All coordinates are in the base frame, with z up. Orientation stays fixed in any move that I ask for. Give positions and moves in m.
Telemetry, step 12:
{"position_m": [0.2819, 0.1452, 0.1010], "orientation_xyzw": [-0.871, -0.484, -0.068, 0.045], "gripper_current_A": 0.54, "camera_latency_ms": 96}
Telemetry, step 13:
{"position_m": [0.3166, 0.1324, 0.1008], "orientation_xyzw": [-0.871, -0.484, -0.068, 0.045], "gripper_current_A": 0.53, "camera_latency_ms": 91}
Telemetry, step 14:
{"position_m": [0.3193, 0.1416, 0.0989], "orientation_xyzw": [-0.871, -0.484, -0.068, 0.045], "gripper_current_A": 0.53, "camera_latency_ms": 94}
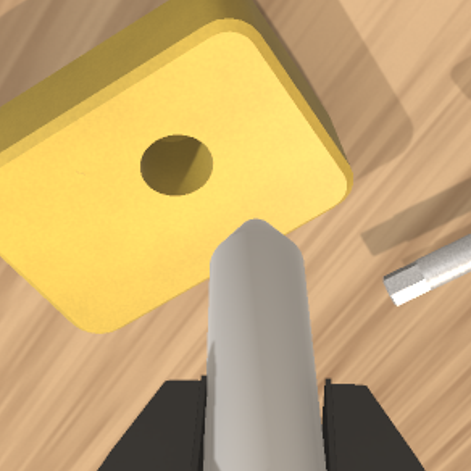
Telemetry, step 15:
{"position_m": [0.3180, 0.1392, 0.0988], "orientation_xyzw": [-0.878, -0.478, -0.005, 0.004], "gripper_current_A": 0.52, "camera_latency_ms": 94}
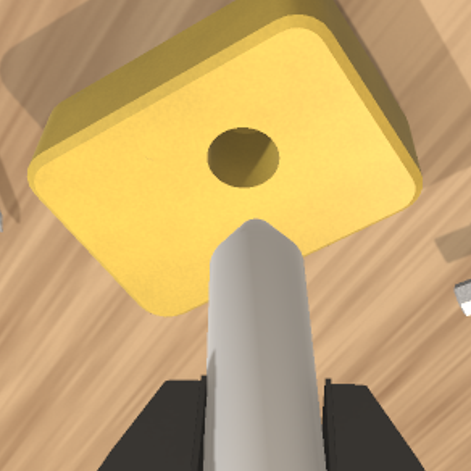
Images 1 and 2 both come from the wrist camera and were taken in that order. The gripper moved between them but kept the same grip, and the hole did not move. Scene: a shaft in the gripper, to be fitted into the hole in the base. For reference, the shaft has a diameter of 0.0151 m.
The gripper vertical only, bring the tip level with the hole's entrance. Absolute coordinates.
[0.3180, 0.1392, 0.0602]
